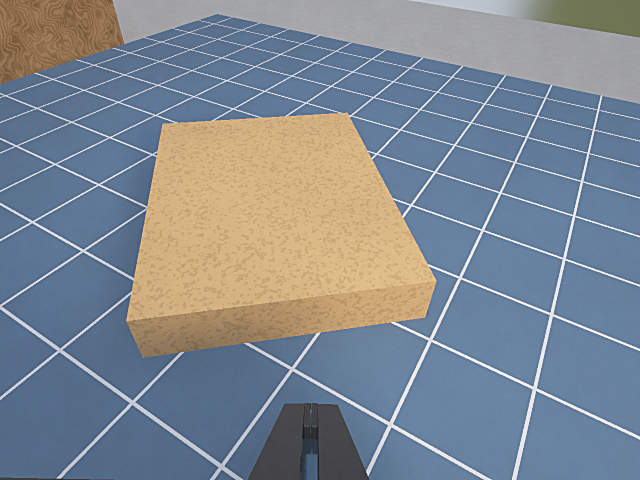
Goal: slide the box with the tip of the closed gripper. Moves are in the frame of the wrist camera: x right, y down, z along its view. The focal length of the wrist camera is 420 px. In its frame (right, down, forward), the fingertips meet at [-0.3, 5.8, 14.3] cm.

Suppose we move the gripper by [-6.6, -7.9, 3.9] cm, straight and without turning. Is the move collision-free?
No.
